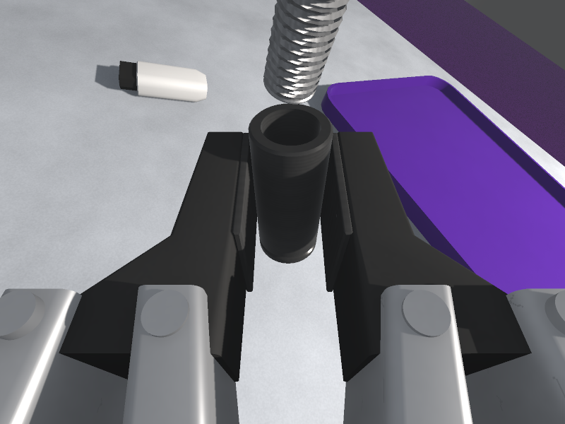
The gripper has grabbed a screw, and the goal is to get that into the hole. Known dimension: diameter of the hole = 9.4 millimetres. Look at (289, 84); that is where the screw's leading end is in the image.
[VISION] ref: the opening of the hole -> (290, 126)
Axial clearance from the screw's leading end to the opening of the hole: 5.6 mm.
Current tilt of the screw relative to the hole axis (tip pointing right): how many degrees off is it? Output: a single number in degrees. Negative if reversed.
-11

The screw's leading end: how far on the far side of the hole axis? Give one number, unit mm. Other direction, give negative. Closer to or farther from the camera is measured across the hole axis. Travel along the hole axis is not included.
+2.1

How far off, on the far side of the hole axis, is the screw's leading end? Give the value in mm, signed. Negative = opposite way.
+2.1

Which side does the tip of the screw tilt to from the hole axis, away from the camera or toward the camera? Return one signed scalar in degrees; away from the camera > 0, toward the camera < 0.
+13

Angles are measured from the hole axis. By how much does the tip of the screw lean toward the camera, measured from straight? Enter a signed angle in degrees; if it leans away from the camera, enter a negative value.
-13°
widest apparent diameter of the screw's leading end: 53 px
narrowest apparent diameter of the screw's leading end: 37 px
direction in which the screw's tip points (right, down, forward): [-0.19, 0.42, 0.89]
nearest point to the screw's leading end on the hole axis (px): (291, 92)
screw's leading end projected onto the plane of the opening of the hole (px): (288, 118)
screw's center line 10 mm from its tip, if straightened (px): (290, 6)
